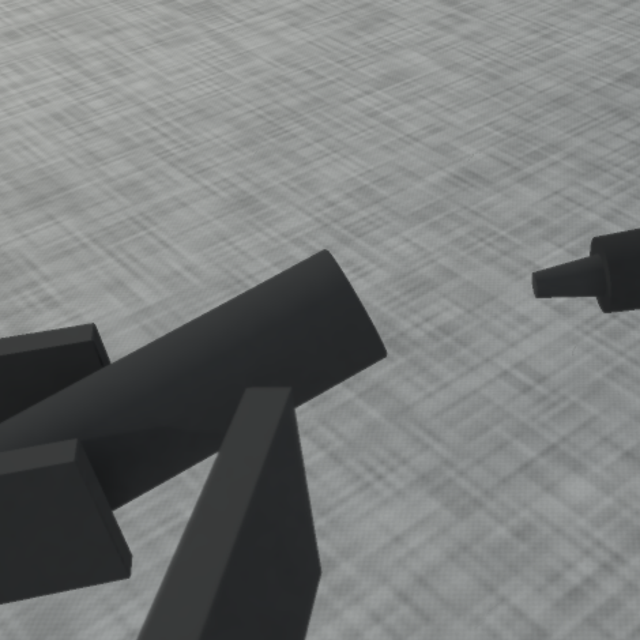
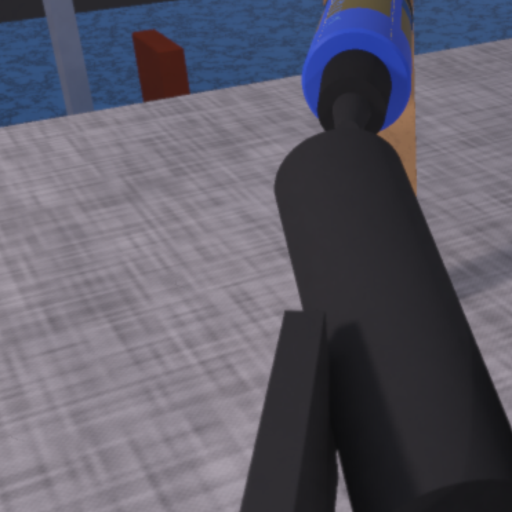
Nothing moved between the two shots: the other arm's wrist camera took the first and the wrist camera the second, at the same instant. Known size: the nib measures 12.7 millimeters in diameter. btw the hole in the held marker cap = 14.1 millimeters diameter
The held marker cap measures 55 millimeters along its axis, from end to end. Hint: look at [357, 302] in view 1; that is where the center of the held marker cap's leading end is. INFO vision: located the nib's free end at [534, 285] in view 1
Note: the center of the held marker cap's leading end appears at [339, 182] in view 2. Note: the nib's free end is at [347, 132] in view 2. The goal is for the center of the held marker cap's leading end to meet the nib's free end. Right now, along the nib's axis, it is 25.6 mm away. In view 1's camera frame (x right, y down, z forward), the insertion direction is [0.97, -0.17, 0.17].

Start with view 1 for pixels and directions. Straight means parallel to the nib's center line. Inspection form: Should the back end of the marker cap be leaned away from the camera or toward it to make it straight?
The back end should be leaned 3° away from the camera.

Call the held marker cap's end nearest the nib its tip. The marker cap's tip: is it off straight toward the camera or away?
Away, by 3°.

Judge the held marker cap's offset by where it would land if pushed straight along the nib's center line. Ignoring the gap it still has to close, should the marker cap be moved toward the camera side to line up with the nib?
No

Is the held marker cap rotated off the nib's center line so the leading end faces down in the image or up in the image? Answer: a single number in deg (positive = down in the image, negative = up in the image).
-20

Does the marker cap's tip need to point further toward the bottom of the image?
Yes
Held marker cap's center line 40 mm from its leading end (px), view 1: [93, 447]
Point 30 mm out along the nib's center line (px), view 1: [327, 317]
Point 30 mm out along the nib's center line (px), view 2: [333, 211]
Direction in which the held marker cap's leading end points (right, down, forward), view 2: [-0.26, -0.69, 0.68]
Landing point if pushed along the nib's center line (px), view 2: [350, 118]
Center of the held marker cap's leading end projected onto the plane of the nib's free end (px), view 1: [535, 275]
